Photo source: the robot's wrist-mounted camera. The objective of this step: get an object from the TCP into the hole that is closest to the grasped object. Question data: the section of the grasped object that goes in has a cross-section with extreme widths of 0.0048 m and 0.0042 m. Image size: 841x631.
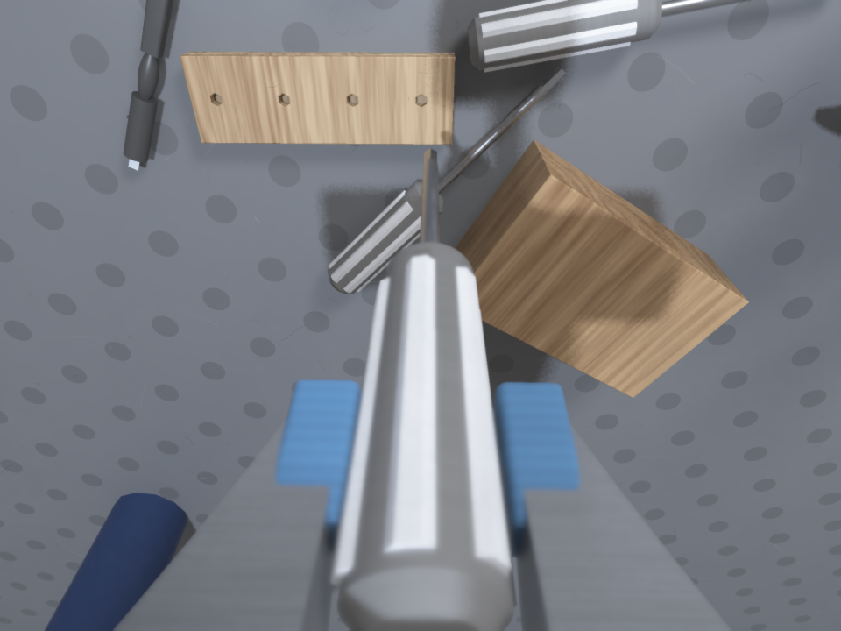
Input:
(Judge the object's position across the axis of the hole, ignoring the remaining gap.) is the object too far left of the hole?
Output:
no

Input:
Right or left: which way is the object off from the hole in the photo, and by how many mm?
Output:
Right, 4.4 mm

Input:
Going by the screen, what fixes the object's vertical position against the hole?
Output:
Bring it higher
